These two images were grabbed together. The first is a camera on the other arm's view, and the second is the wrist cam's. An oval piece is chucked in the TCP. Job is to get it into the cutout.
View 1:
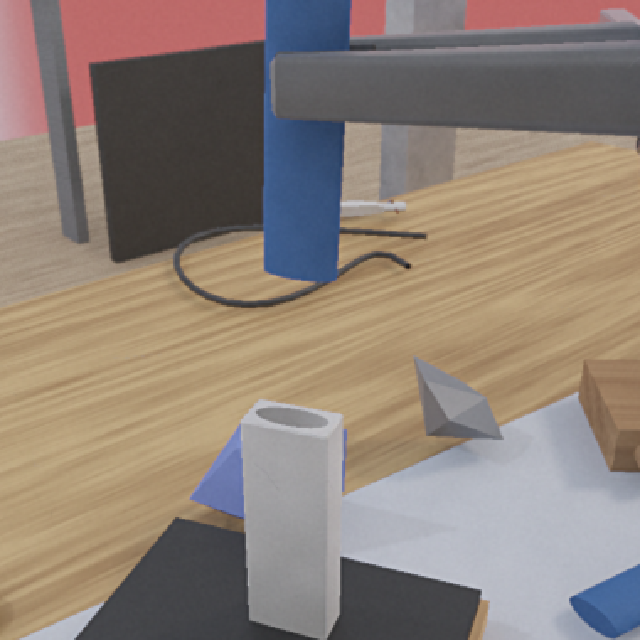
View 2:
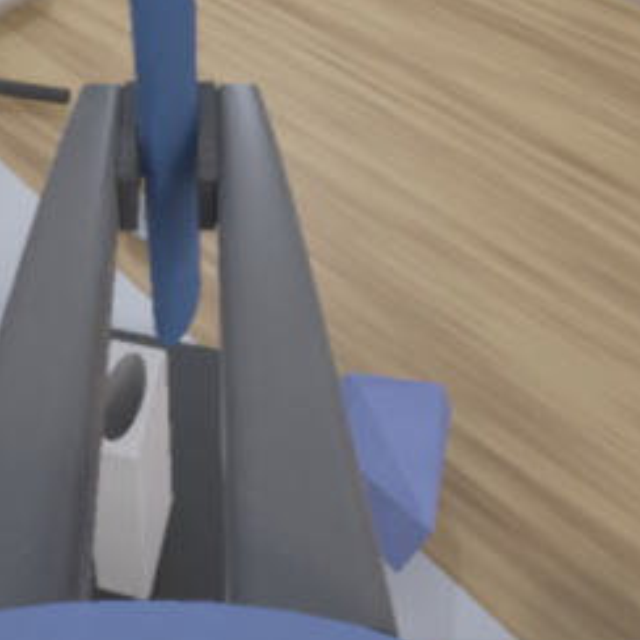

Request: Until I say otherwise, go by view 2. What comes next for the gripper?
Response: Swing the oval piece's tail end 2° away from the viewer, pivoting on its lower end. Move the oval piece 10.3 mm to the left and 1.4 mm away from the viewer. Then guide it straight in.
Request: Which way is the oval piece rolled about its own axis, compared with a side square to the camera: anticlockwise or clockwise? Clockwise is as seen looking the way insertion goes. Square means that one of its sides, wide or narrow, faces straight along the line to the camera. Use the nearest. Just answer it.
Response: Clockwise
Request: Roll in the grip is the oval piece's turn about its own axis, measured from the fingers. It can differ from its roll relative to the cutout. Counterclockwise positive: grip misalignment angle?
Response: -11°
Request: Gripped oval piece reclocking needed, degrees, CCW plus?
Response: +11°
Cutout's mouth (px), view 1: (291, 417)
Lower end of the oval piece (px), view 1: (299, 273)
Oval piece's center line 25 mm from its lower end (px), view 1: (303, 158)
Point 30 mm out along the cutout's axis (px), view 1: (290, 292)
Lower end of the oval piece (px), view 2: (177, 298)
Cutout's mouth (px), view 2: (123, 395)
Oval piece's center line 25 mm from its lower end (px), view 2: (173, 203)
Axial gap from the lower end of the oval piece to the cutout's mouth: 30.0 mm
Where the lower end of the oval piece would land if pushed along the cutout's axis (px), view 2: (179, 397)
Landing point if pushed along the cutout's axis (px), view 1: (300, 395)
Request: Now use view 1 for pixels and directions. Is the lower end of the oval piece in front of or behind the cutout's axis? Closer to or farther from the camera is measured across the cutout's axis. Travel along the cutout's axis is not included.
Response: Behind
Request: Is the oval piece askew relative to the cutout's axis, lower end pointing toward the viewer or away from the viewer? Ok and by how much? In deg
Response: Away, 1°
